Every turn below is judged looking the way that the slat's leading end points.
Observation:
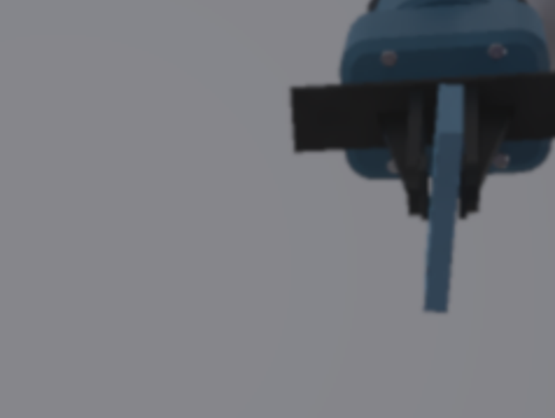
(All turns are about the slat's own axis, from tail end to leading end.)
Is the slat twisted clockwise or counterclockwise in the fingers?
Counterclockwise
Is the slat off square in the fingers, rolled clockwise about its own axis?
No
